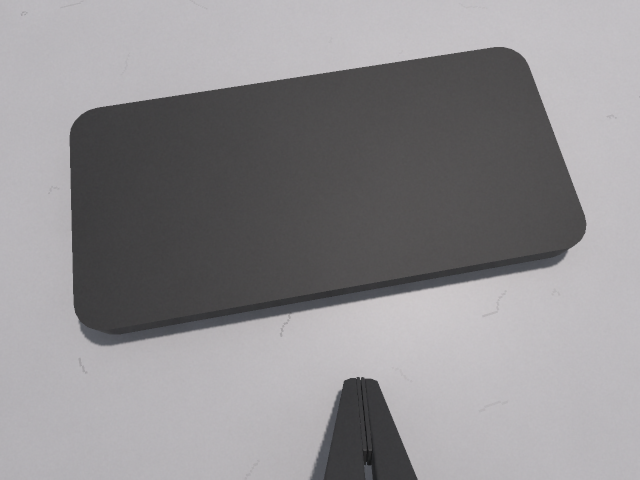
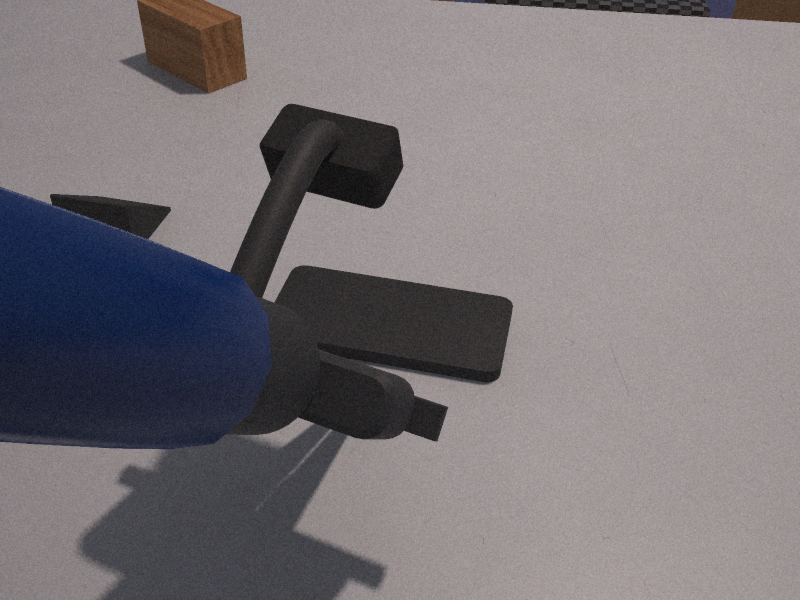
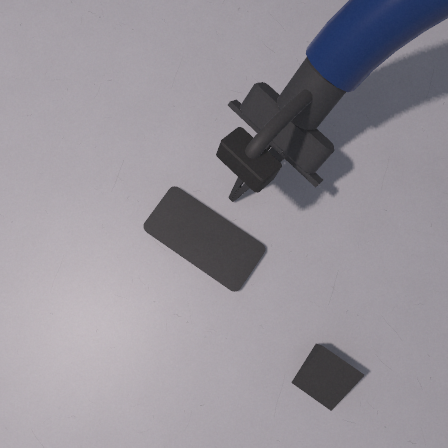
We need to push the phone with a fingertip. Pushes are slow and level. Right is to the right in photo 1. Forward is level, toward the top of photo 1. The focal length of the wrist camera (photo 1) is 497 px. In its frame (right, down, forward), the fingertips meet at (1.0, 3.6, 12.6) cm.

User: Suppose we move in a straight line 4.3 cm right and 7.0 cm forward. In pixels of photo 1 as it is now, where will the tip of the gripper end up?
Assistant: (499, 140)

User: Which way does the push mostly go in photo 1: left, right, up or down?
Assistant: up

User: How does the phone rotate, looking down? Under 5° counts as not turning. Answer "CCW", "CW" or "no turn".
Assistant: CCW

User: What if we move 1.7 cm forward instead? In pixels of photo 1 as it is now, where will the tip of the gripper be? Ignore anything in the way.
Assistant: (358, 317)

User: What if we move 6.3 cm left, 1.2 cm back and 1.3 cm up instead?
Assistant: (80, 437)

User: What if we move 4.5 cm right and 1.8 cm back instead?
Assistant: (549, 463)
